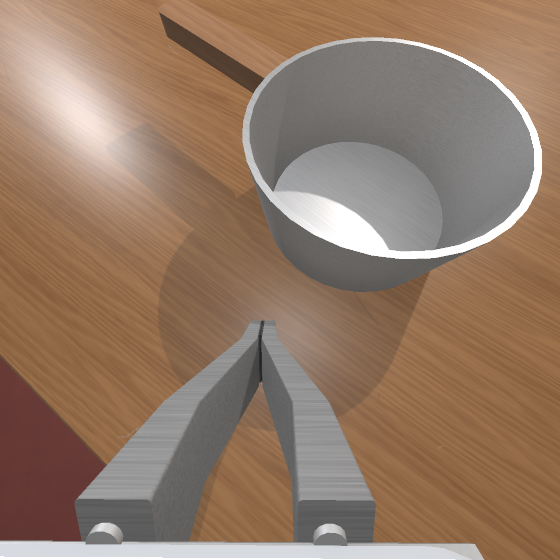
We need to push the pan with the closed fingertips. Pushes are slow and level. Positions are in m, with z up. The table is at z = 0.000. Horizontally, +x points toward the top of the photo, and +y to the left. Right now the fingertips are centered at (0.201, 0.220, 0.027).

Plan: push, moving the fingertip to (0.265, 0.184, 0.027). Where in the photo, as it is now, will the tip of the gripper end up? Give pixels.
(326, 233)

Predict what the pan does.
It slides along with almost no turn.

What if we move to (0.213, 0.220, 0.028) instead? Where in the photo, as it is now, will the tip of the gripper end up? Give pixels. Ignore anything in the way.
(263, 318)
